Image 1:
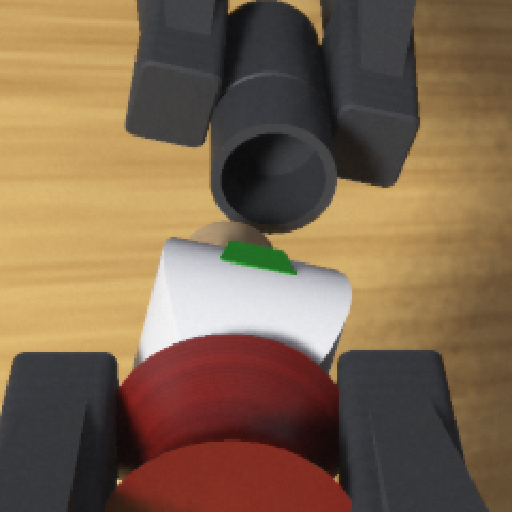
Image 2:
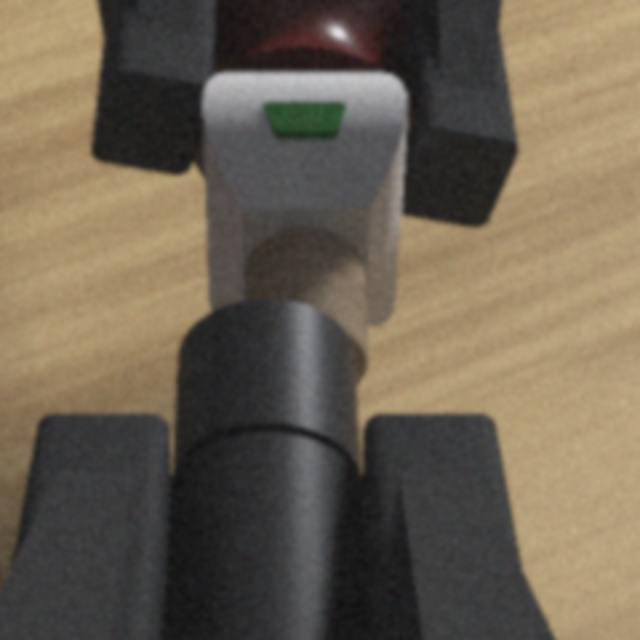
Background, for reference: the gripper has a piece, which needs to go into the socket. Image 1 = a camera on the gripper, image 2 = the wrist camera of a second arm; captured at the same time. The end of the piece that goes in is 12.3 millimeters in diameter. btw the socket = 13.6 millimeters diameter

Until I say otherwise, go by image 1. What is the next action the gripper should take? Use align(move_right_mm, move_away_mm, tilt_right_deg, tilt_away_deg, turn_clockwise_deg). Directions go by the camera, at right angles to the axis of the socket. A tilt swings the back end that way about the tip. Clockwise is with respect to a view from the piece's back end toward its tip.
align(6.1, -7.4, 0, 0, 0)
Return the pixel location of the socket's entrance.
(273, 179)
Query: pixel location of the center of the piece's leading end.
(227, 260)
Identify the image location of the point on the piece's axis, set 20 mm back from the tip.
(228, 356)
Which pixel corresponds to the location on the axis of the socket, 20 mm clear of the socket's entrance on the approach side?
(278, 265)
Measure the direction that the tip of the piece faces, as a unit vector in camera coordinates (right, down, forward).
[-0.02, -0.42, 0.91]
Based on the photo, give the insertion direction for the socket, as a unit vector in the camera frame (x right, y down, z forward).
[-0.02, -0.42, 0.91]
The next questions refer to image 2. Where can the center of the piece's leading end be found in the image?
(307, 365)
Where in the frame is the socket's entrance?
(266, 360)
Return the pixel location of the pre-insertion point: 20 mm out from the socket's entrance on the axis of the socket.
(266, 207)
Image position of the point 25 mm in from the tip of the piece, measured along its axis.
(303, 187)
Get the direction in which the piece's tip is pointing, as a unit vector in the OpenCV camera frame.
[0.00, 0.60, -0.80]
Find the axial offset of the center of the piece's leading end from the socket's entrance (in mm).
7.1
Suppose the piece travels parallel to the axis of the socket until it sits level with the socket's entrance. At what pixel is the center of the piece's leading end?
(308, 423)
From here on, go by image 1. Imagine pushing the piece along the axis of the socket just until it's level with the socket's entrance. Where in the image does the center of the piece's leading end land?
(227, 230)
